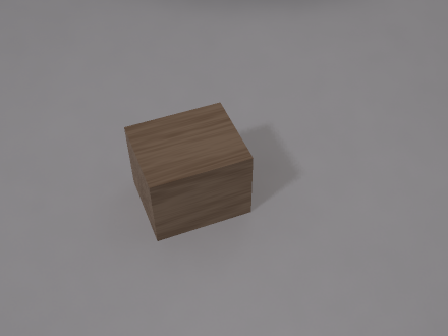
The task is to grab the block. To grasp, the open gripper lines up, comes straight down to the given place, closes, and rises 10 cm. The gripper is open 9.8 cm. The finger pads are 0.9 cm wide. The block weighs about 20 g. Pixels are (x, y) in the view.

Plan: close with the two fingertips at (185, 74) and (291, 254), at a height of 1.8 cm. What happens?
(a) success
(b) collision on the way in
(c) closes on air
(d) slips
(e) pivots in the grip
a
